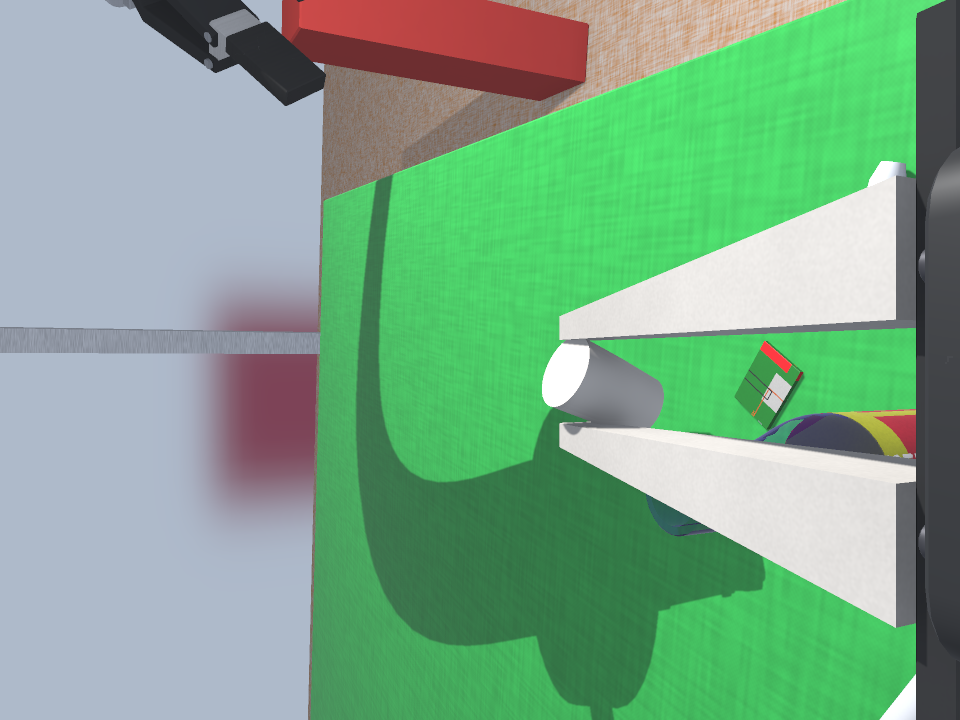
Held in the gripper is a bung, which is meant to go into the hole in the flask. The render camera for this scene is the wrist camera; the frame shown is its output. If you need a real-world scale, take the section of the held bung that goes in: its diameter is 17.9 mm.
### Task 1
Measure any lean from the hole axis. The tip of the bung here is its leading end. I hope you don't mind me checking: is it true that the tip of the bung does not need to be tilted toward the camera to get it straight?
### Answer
No

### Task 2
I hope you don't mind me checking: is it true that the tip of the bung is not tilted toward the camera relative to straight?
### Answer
Yes

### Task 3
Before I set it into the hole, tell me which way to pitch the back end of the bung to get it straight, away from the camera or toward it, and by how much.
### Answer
Away from the camera by 4°

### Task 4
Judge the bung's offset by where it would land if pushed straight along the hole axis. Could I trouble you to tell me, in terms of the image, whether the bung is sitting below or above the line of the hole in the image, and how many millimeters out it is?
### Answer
Above, 23 mm

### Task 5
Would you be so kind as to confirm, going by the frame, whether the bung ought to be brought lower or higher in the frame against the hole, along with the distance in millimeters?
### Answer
Lower, 23 mm

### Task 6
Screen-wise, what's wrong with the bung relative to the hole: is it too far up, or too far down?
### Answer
It's too far up on the screen.

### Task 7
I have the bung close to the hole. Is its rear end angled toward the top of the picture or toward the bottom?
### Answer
Top

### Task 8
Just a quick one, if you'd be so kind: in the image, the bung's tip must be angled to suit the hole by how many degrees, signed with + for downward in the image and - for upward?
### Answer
-22°

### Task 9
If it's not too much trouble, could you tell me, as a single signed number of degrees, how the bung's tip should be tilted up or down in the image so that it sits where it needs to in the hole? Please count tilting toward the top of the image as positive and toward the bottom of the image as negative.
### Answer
+22°

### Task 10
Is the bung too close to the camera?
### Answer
Yes.

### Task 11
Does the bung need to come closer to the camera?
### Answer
No.

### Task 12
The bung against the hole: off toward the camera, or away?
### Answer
toward the camera
